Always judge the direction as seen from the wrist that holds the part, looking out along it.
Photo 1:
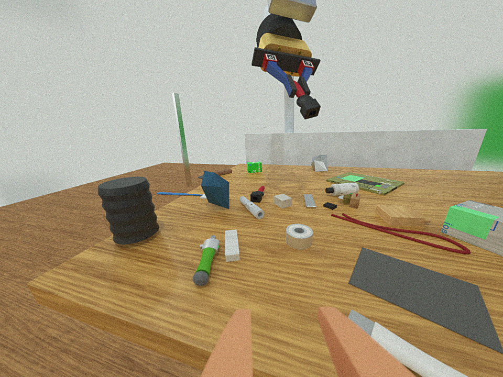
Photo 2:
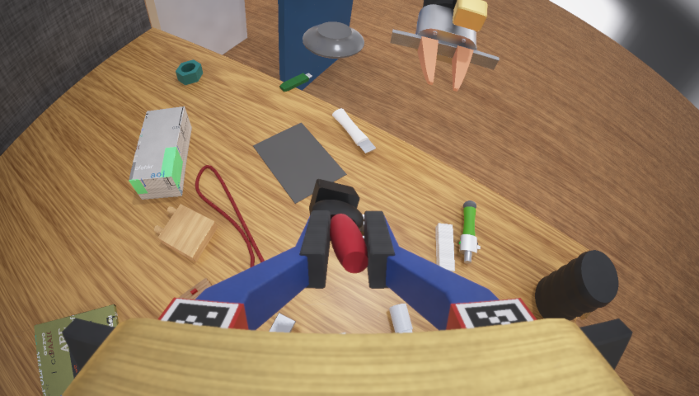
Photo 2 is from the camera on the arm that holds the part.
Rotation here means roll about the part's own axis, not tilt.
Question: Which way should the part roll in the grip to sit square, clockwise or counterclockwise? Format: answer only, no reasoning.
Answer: counterclockwise

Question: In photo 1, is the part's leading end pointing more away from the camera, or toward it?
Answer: toward
